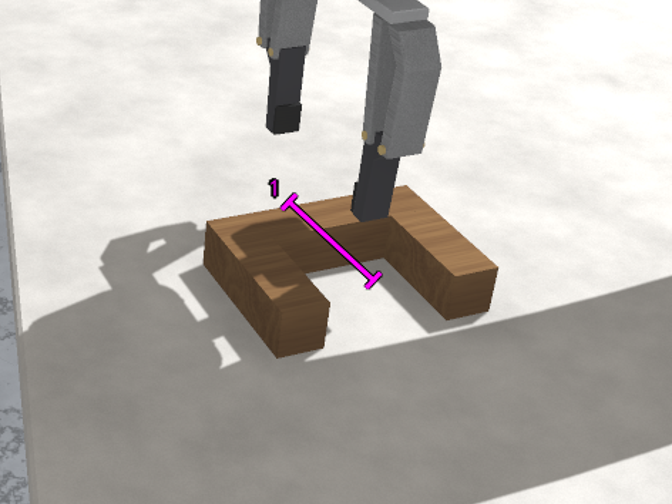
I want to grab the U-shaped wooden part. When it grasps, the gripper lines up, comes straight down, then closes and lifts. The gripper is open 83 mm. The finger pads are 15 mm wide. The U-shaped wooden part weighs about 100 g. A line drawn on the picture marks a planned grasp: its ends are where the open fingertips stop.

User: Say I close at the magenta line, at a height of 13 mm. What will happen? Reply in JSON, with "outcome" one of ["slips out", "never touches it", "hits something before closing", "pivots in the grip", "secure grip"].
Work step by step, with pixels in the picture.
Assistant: Open fingertips: (289, 201) and (373, 280)
Way in: clear.
The fingers overlap it by 14 mm from their tips.
Width at the pads: 25 mm
Once gripped, the pads press on it head-on.
Weight: about 100 g
Center of mass: (337, 256), 22 mm horizontally from the middle of where it's gripped
The pads can hold that.
Answer: {"outcome": "secure grip"}
